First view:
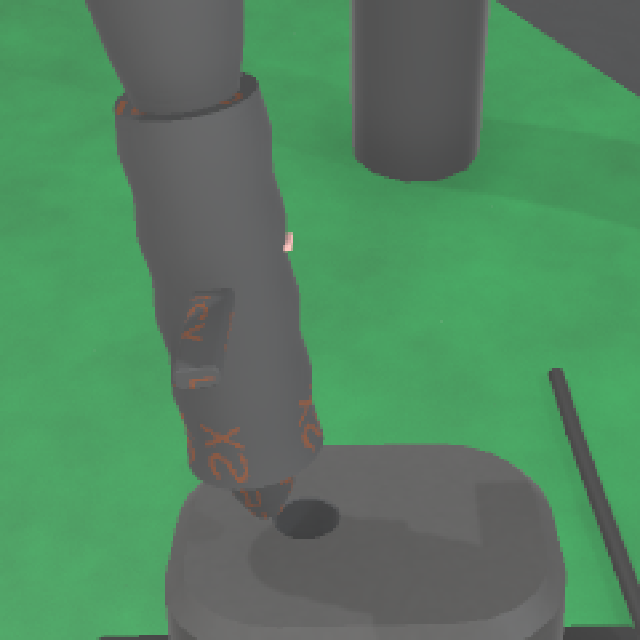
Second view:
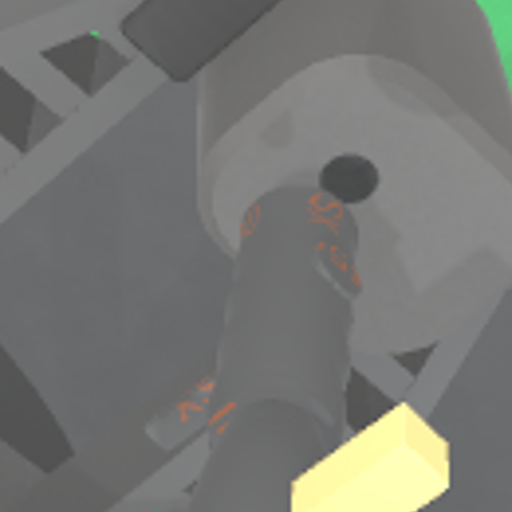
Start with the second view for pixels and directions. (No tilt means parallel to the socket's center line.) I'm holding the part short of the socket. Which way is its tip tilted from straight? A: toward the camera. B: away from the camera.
B

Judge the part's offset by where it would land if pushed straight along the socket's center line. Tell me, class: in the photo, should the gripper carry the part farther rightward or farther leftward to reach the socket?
It should carry it farther rightward.

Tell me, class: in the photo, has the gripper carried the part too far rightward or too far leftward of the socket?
It has carried it too far leftward.

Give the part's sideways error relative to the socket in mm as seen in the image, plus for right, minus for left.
-3.6 mm

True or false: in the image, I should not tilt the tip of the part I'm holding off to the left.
False
